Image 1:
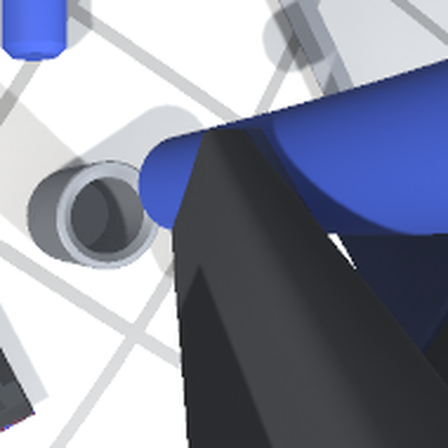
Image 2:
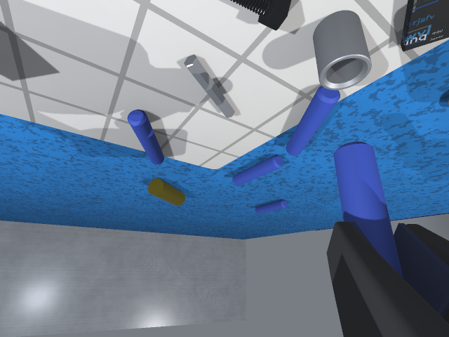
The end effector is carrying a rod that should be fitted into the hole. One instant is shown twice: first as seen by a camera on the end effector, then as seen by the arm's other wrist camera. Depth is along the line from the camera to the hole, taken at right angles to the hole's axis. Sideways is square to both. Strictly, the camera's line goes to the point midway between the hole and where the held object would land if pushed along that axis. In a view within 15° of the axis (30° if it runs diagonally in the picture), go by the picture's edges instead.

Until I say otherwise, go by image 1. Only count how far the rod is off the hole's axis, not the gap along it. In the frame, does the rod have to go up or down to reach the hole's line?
It has to go down in the frame.
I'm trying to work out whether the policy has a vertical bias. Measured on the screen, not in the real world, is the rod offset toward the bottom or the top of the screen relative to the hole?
Top
